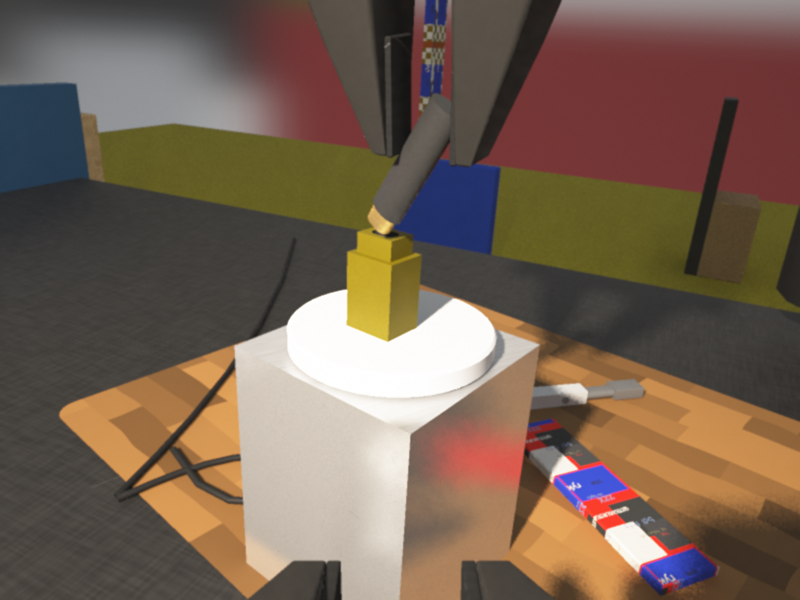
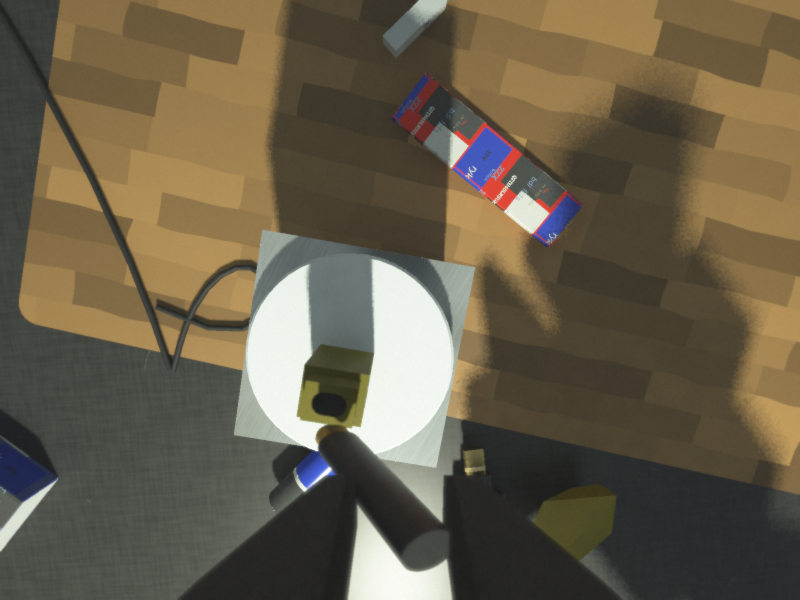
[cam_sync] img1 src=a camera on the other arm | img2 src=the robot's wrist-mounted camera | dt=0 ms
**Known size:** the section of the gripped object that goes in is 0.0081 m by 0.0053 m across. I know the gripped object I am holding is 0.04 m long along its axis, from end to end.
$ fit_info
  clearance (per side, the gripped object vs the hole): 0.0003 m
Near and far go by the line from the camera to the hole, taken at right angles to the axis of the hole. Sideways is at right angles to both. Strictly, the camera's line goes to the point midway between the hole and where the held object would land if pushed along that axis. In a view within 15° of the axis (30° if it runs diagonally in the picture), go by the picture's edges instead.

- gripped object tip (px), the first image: [378, 224]
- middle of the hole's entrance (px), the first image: [385, 233]
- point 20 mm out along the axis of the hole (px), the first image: [388, 164]
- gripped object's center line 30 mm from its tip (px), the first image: [429, 139]
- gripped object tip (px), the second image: [330, 434]
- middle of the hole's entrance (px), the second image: [329, 404]
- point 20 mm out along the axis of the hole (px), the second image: [313, 441]
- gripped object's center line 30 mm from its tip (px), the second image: [397, 512]
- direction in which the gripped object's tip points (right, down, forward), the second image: [-0.52, -0.19, 0.83]
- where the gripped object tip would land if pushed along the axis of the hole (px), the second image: [333, 427]
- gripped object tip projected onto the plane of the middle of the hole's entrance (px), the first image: [378, 238]

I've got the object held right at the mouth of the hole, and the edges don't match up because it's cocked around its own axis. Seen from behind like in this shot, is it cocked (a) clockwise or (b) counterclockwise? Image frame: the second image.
a

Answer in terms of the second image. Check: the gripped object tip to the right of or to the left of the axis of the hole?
right

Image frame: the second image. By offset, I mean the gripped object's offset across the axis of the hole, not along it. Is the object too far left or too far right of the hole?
right

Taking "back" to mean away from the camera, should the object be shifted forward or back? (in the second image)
forward

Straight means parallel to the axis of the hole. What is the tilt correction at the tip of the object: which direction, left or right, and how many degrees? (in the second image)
Right, 31°

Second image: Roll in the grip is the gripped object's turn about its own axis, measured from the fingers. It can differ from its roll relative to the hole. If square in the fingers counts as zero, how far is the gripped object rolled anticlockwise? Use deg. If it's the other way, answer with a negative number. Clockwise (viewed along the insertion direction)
-17
